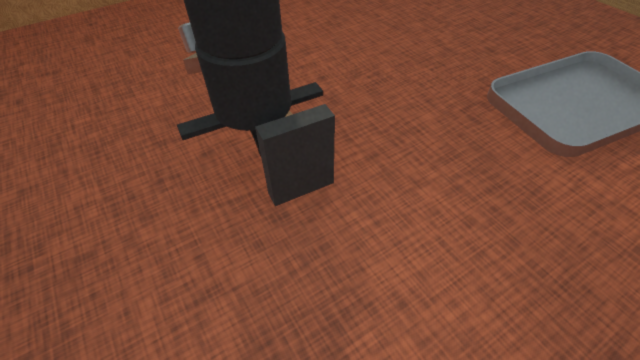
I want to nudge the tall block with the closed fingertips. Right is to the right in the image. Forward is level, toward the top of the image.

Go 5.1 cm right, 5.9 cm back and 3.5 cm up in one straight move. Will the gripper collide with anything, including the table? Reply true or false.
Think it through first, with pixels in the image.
Path of the gripper's tip: [262, 156] to [313, 177]
Height above the table: 1.6 cm to 5.1 cm
After 0.1 cm, the body of the gripper hits the tall block at [266, 122].
Answer: true
